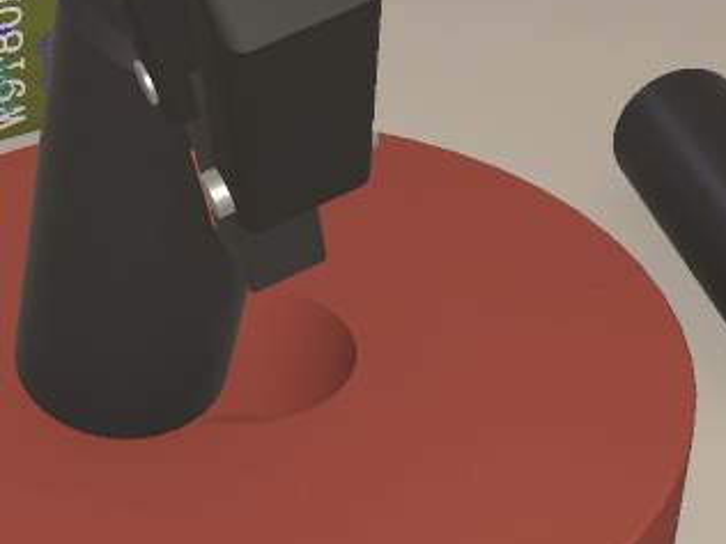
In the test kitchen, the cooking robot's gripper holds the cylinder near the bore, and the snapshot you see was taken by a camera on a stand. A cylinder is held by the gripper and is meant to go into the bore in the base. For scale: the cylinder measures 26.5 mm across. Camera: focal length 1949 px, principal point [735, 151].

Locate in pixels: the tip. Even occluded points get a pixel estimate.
[122, 363]
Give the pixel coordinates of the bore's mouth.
[242, 352]
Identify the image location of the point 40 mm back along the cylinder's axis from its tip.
[160, 153]
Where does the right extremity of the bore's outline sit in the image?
[356, 348]
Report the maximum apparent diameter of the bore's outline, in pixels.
231 px
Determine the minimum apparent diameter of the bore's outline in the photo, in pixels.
137 px
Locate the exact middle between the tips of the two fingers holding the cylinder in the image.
[201, 125]
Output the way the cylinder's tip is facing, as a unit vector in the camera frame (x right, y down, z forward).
[-0.32, 0.68, 0.66]
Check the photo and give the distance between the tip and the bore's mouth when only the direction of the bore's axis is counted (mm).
3.4 mm
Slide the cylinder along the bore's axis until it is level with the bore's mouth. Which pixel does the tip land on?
[122, 384]
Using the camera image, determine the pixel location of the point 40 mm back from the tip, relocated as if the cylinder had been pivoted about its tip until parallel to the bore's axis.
[116, 95]
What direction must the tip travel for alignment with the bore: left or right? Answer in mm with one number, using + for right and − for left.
15.2
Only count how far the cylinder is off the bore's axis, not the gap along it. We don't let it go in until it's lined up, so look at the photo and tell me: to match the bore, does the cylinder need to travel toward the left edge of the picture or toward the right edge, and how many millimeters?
Toward the right edge, 15.2 mm
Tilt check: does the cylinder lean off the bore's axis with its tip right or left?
Left
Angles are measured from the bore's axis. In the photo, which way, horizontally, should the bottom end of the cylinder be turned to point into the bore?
Right
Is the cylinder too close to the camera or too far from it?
Too close
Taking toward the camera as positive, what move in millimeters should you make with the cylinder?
-6.1 mm
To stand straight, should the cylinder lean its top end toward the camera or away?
away
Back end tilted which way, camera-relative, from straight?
Toward the camera.
